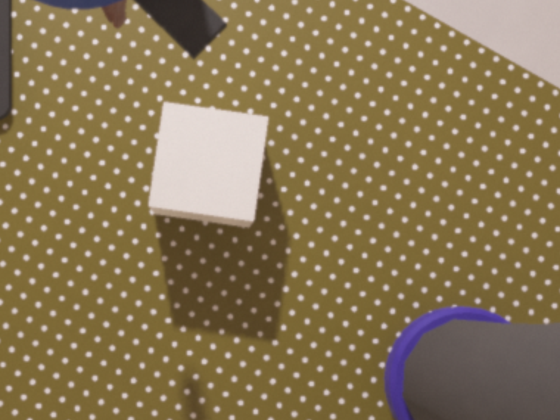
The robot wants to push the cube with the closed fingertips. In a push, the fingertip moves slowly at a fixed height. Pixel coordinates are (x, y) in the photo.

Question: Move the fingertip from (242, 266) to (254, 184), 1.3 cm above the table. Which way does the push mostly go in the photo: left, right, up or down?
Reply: up

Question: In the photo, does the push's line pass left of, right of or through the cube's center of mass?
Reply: Right of it

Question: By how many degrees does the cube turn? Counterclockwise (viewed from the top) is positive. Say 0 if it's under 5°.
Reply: 32
